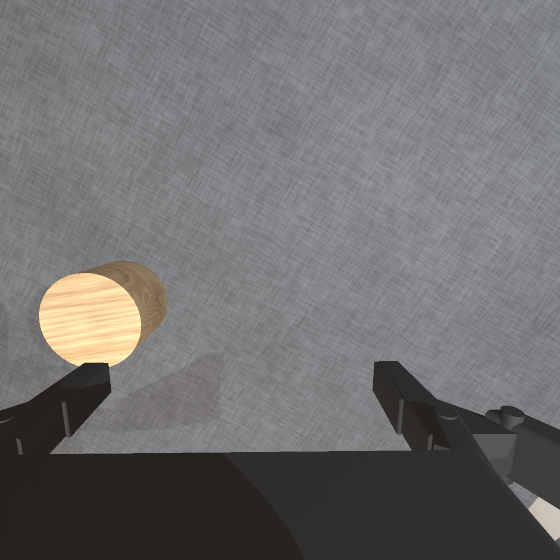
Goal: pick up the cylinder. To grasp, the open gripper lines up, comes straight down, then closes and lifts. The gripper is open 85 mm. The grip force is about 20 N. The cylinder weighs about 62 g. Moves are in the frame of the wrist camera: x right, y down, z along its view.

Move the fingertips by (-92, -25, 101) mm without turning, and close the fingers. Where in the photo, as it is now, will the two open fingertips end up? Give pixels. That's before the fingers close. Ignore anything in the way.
(46, 289) and (182, 289)

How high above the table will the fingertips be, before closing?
13 mm

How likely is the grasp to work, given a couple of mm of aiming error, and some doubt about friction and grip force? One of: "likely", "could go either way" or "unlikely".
likely

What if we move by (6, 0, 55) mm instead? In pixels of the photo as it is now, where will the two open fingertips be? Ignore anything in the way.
(179, 343) and (352, 343)

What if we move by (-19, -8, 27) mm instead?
(97, 336) and (307, 336)

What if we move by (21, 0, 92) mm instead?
(224, 332) and (364, 331)

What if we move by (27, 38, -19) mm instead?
(175, 540) and (493, 535)
